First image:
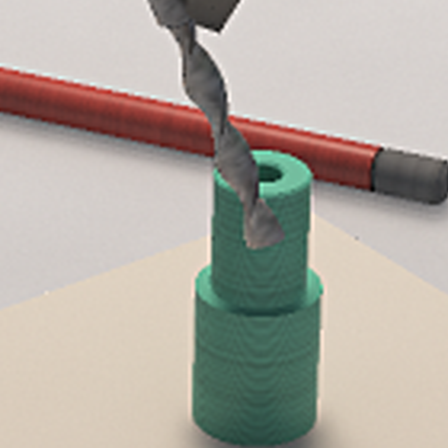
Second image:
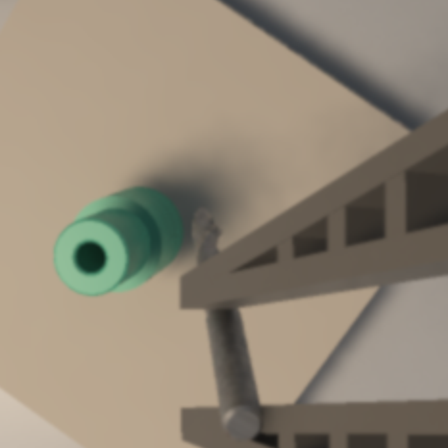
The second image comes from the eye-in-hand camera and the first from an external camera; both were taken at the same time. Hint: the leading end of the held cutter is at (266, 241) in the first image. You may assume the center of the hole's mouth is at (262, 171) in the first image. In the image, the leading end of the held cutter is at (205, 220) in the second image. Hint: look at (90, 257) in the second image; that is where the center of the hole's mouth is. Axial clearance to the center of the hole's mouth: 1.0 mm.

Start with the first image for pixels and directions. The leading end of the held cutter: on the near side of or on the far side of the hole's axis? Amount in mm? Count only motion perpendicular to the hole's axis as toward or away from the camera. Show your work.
The first image: leading end at (266, 241), hole at (262, 171)
The second image: leading end at (205, 220), hole at (90, 257)
Let g be the gap along the axis, d the offset away from the first image's camera, and s the offset to the right in the first image
s ≈ 0.8 mm
In the first image it looks -8.5 mm out along the axis: 0.89 g + 0.47 d = -8.5
In the second image it looks -18.7 mm out along the axis: 0.29 g + 0.94 d - 0.19 s = -18.7
Solving: g = 1.0 mm, d = -20.1 mm
Answer: near side, 20.1 mm
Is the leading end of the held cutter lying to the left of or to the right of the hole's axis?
right
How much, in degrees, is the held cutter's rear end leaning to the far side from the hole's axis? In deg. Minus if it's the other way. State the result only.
-9
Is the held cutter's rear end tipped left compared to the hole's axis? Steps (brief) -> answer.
Leading end at (266, 241)
30 mm back along its center line: (189, 48)
If it were straight, that would be at (274, 19)
The difference has a component of 83.8 px left
At about 8.51 px/mm, that's 83.8 / 8.51 = 9.8 mm
Its rear end leans asin(9.8 / 30) = 19° that way, so its leading end points right
Answer: yes
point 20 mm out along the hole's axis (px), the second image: (55, 276)
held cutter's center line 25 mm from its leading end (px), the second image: (218, 287)
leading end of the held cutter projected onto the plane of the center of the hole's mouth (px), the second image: (206, 219)
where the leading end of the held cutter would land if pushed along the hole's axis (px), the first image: (266, 248)
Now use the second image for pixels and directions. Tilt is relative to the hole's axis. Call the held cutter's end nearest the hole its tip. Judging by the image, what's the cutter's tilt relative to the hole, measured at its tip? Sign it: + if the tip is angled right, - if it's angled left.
-14°
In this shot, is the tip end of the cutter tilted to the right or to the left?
It's tilted to the left.
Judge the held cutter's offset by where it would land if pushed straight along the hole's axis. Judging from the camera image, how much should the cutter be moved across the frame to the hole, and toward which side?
18.9 mm toward the left
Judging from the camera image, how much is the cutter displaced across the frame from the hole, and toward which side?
18.9 mm toward the right
